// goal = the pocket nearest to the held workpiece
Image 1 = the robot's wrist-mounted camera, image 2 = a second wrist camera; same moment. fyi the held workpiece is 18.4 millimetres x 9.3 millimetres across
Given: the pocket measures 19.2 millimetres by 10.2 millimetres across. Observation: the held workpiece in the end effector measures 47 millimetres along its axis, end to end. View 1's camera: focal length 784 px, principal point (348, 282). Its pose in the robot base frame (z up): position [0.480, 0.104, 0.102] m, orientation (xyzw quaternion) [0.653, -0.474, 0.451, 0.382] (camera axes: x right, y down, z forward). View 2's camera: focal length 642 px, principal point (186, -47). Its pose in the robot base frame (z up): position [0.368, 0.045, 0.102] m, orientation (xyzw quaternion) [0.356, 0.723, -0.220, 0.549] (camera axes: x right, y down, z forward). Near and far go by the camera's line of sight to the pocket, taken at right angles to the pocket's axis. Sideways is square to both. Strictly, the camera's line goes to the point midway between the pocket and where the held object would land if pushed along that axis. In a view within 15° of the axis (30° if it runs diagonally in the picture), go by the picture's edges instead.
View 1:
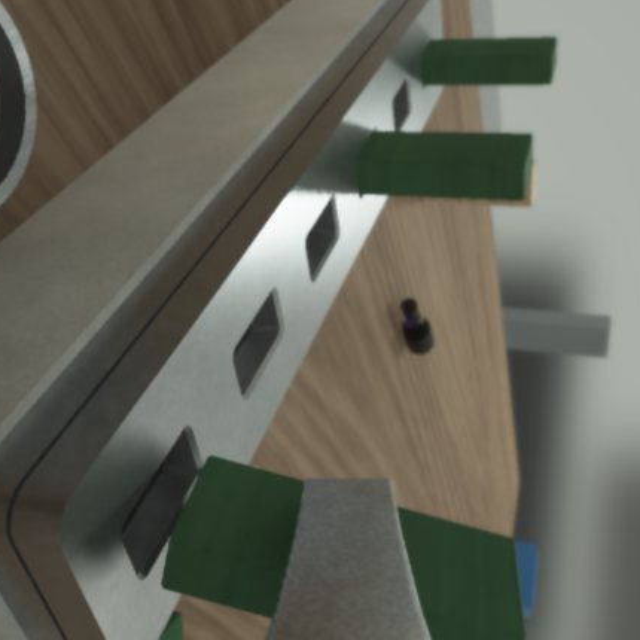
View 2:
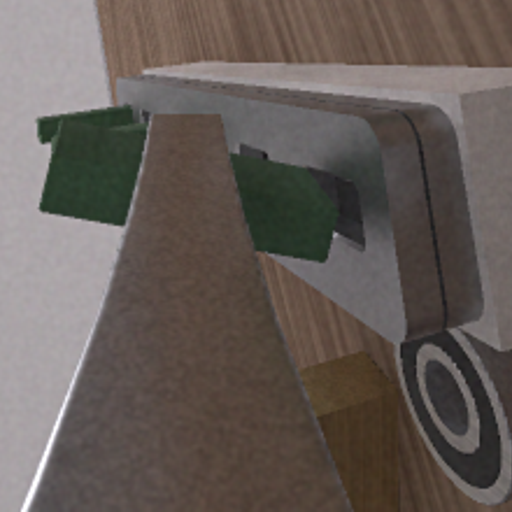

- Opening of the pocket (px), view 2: (330, 204)
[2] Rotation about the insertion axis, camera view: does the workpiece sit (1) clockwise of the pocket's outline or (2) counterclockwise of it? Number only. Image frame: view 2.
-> 1
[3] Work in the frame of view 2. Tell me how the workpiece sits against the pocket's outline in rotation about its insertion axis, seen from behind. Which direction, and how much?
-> Clockwise, 13 degrees
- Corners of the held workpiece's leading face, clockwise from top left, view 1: (208, 455), (199, 499), (160, 586), (169, 538)
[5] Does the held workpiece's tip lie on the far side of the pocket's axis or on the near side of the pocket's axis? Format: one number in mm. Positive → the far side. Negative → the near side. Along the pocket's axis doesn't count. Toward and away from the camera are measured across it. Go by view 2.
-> -2.2
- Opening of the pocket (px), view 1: (166, 499)
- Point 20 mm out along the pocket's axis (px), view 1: (296, 522)
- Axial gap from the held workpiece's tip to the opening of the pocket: 4.2 mm
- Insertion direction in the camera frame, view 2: [0.95, -0.07, 0.30]
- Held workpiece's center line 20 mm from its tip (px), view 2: (205, 191)
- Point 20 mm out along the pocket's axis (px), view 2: (226, 227)
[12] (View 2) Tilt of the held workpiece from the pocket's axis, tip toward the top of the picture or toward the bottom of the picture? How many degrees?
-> 20° down
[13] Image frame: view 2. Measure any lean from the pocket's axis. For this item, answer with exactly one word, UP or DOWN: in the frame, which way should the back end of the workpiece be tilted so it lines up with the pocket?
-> DOWN
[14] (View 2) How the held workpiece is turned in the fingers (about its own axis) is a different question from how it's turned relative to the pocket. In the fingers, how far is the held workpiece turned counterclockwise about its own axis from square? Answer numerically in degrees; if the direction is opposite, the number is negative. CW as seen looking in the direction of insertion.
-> 10
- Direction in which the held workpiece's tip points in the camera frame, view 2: [0.96, 0.23, 0.13]
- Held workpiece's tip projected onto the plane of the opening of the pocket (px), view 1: (158, 512)
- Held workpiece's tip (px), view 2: (315, 212)
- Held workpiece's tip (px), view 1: (185, 517)
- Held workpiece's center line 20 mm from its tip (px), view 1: (324, 555)
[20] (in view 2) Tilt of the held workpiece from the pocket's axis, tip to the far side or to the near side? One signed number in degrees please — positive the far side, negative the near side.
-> -1
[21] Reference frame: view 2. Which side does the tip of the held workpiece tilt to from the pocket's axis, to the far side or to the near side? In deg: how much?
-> 1° to the near side
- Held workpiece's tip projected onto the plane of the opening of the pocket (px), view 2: (337, 207)
